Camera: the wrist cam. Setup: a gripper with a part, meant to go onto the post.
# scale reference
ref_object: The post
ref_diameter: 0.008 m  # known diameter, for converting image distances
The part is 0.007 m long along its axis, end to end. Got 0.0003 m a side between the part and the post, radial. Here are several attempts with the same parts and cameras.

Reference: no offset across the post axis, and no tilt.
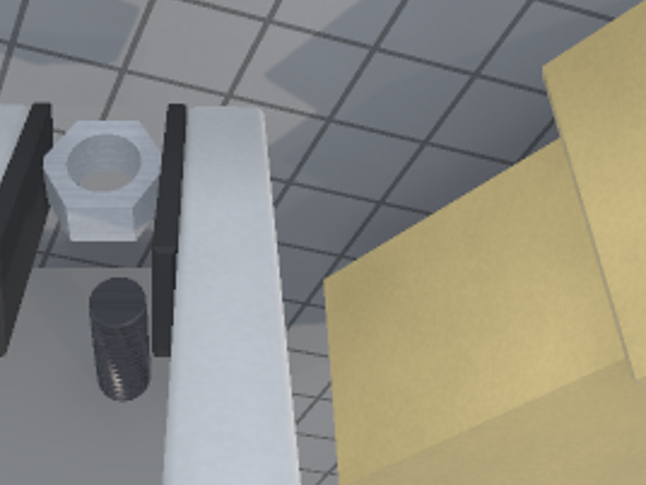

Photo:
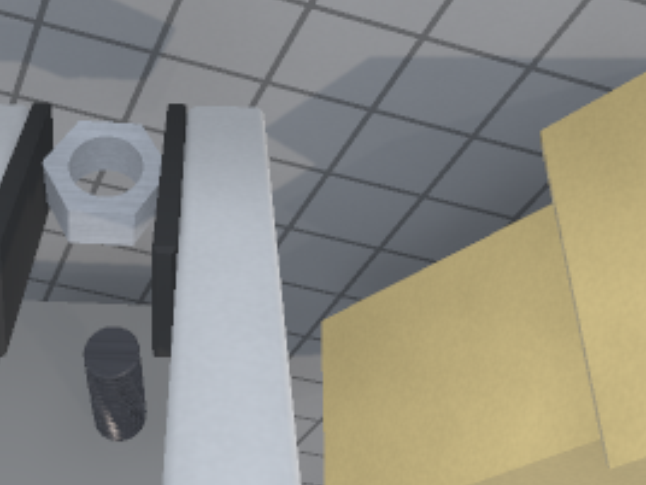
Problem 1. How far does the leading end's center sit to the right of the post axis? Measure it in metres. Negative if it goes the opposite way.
0.0018
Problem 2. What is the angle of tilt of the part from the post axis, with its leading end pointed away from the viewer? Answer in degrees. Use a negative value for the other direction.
2
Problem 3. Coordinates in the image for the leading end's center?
(105, 199)

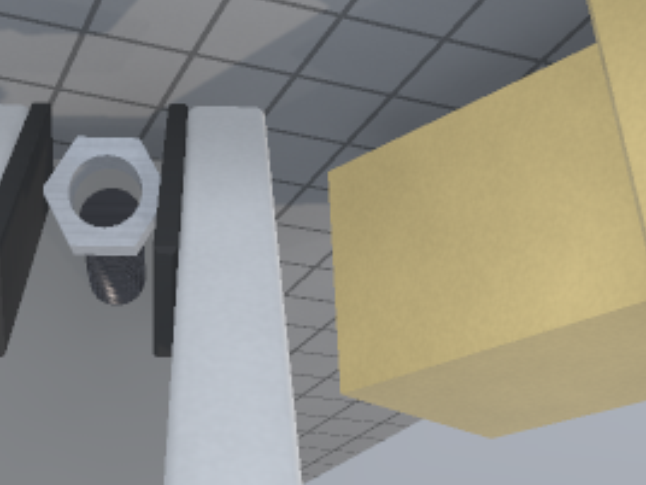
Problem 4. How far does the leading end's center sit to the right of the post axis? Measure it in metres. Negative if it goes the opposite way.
0.0000
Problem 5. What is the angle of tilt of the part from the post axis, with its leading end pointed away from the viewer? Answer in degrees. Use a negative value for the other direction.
14
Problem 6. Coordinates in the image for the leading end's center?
(108, 202)
